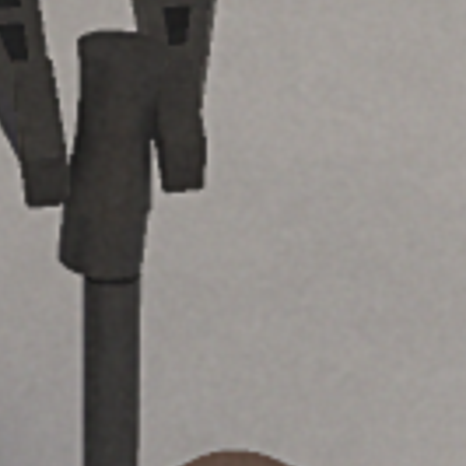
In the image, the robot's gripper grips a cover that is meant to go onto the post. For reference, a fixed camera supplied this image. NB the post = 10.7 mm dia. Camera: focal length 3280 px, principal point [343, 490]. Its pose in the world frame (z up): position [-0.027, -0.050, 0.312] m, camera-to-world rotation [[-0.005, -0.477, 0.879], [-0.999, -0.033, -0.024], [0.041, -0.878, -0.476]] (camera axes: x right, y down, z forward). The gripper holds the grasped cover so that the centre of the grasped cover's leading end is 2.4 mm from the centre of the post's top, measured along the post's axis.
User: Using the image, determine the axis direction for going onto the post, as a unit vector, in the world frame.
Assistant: [0.00, 0.00, -1.00]
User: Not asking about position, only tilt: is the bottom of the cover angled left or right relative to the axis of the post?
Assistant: left
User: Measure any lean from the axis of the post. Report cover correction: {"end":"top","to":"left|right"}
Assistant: {"end":"top","to":"left"}
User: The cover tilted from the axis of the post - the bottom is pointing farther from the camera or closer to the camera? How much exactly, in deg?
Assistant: closer, 0.5 degrees
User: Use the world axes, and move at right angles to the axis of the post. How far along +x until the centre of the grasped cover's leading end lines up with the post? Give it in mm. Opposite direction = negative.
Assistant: 0
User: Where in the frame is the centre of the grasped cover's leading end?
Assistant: [99, 261]
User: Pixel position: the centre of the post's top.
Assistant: [111, 273]
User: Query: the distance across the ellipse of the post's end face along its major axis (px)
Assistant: 59 px
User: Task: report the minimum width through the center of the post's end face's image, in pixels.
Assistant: 25 px
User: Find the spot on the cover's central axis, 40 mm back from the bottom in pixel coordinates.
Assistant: [123, 53]
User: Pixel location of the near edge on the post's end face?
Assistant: [111, 286]
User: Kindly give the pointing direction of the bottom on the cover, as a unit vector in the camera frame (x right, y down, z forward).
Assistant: [-0.14, 0.88, 0.46]
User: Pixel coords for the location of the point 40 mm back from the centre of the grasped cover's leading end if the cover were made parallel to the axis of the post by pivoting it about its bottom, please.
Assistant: [100, 52]
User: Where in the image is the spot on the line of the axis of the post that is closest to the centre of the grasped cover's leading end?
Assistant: [111, 261]
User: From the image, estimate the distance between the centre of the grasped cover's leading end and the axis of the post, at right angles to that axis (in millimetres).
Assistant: 2 mm
